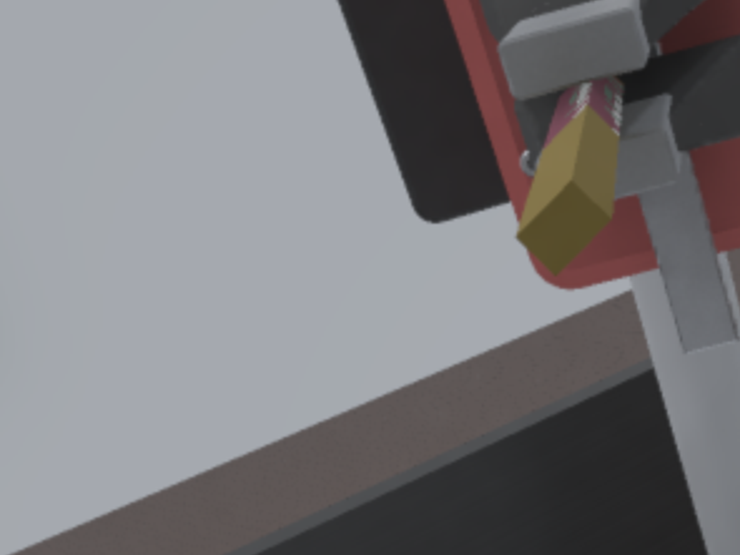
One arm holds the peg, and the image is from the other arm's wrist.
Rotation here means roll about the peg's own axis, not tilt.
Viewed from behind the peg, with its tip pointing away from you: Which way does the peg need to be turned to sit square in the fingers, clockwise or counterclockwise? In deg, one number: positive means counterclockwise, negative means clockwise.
29
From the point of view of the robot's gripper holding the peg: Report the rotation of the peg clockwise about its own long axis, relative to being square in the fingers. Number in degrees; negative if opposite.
29
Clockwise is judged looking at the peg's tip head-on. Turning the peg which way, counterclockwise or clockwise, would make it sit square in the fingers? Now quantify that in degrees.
29° clockwise
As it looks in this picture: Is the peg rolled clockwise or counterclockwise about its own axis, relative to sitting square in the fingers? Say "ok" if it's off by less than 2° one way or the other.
Counterclockwise
